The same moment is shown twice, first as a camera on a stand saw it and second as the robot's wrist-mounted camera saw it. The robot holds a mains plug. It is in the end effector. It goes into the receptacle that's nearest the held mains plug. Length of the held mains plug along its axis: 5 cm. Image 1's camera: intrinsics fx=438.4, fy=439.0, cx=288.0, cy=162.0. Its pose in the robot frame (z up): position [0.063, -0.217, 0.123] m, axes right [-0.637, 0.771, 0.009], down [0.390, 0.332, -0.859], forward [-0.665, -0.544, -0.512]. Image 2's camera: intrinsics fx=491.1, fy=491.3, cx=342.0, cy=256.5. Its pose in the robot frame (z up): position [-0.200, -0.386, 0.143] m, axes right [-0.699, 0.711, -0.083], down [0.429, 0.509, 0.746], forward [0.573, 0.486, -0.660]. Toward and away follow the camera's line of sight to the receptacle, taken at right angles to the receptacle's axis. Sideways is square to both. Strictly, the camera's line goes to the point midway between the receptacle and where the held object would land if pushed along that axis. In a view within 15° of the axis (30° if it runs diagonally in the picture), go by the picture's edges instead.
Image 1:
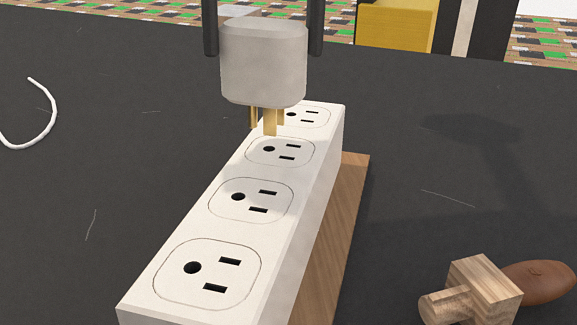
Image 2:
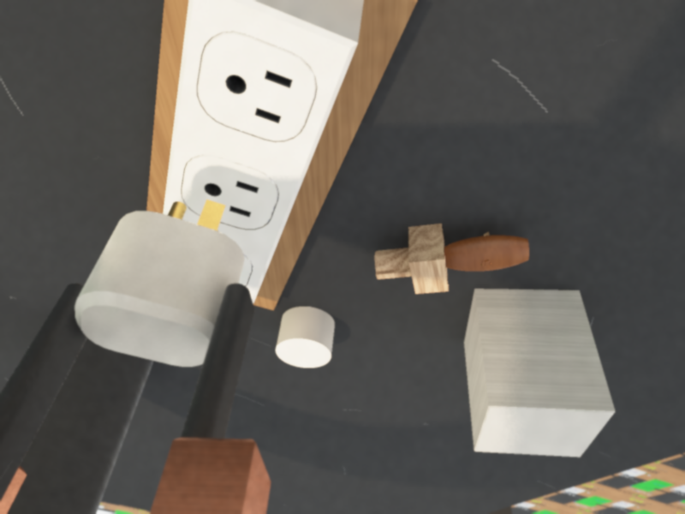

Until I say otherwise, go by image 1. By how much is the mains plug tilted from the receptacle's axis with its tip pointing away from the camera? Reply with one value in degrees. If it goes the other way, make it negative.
-1
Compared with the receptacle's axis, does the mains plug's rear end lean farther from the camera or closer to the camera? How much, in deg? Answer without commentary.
1 deg farther
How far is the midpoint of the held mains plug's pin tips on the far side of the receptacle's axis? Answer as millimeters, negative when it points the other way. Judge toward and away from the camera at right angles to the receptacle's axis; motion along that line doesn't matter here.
1.8
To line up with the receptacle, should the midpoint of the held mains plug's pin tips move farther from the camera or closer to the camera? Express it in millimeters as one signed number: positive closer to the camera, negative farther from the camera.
1.8
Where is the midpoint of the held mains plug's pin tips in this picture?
(264, 128)
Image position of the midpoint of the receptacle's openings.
(280, 150)
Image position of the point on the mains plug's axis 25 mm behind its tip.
(263, 79)
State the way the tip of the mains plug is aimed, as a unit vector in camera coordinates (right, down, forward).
[-0.02, 0.87, 0.50]
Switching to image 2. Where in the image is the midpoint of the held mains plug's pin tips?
(197, 211)
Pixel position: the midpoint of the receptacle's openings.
(229, 195)
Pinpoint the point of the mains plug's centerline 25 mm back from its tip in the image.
(175, 267)
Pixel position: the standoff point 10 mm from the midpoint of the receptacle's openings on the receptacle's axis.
(222, 214)
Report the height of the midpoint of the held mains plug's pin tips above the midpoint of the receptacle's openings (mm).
11.2
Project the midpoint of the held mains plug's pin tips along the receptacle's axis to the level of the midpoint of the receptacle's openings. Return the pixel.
(206, 189)
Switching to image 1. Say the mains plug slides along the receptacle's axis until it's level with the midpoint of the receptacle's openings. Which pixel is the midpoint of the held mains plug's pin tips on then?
(264, 148)
